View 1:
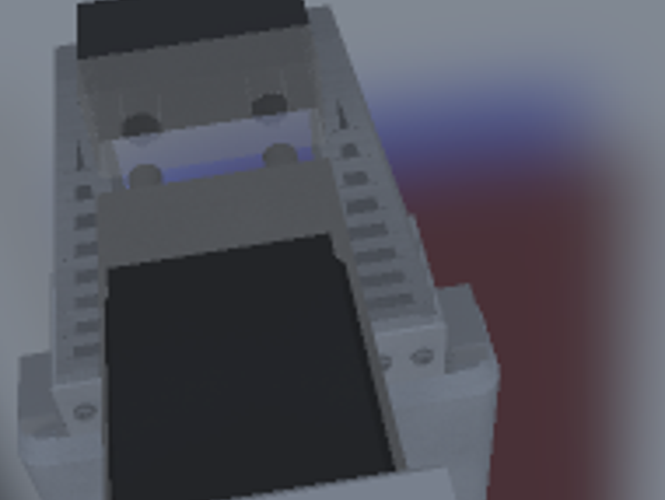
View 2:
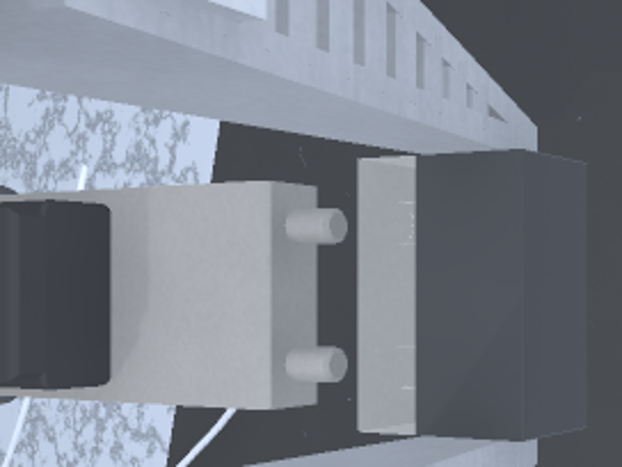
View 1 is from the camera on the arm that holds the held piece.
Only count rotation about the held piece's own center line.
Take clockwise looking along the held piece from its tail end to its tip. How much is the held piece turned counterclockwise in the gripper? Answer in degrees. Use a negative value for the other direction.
0
